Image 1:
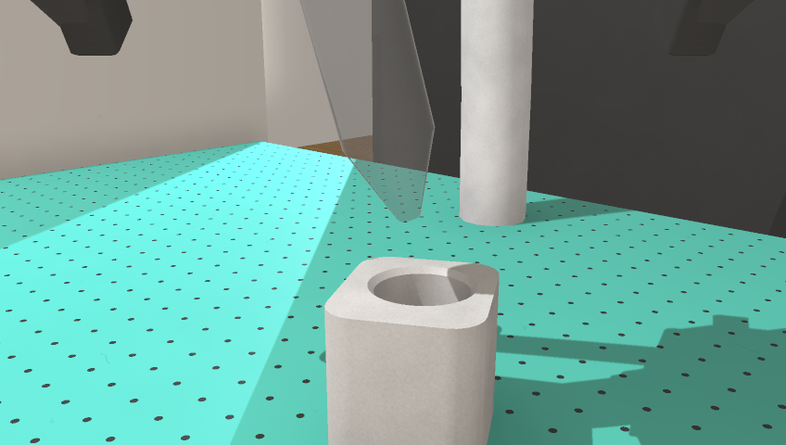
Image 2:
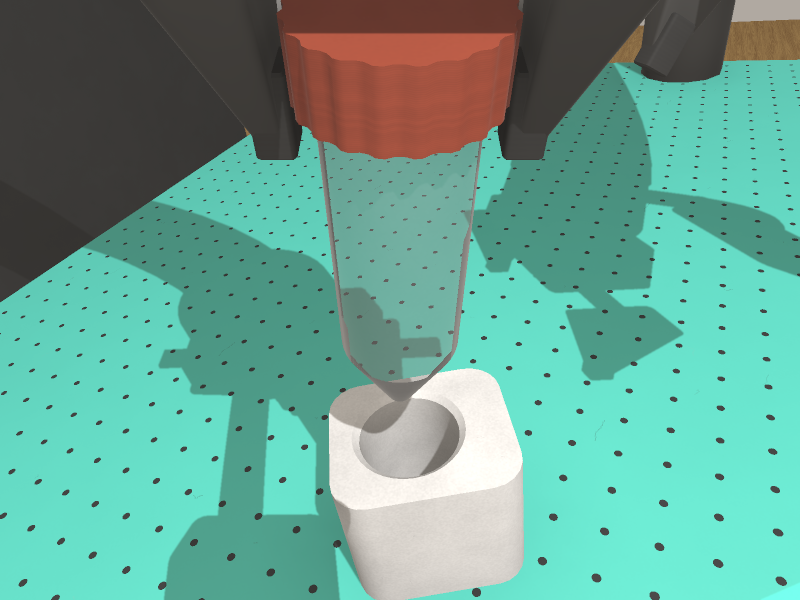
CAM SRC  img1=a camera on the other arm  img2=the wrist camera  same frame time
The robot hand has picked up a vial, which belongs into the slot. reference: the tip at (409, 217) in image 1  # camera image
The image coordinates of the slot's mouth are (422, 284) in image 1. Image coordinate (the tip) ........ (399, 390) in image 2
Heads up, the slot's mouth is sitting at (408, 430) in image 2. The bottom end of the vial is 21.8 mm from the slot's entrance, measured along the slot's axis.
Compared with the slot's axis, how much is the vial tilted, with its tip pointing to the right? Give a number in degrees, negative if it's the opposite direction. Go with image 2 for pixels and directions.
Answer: -6
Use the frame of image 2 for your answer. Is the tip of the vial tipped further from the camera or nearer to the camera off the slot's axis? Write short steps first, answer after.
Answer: If it were straight, the vial would be seen about 45° from end-on
It's seen about 32° from end-on
Its upper end leans 45 - 32 = 13° nearer to the camera, so its tip points further from the camera
=> Further
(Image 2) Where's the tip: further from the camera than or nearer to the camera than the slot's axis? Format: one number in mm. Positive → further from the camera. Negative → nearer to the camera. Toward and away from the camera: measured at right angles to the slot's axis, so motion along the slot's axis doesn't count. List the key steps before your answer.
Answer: Image 2: tip at (399, 390), slot at (408, 430)
Image 1: tip at (409, 217), slot at (422, 284)
Let g be the gap along the axis, d the offset away from image 2's camera, and s the offset to the right in image 2
s ≈ -0.2 mm
In image 2 it looks 11.1 mm out along the axis: 0.66 g + 0.75 d = 11.1
In image 1 it looks 20.7 mm out along the axis: 0.93 g - 0.06 d - 0.35 s = 20.7
Solving: g = 21.9 mm, d = -4.5 mm
=> -4.5
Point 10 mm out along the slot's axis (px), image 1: (422, 254)
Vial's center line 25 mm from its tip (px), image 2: (399, 334)
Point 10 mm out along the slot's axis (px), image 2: (404, 408)
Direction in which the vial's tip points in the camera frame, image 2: [0.00, 0.66, 0.75]
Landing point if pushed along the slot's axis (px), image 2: (409, 442)
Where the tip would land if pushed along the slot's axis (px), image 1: (408, 283)
